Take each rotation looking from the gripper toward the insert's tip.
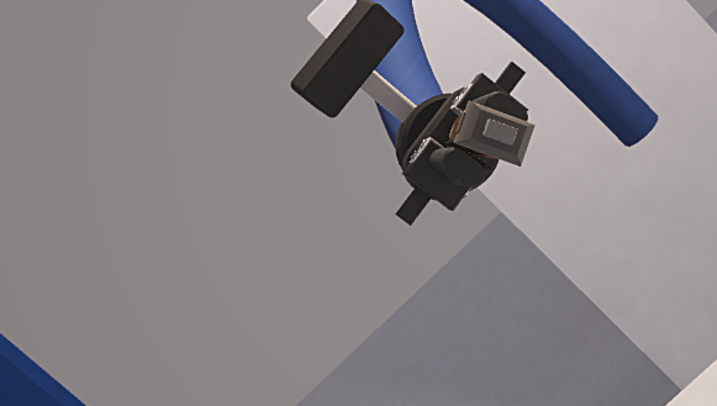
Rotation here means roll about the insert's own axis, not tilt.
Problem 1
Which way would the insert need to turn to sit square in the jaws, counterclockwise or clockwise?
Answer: counterclockwise
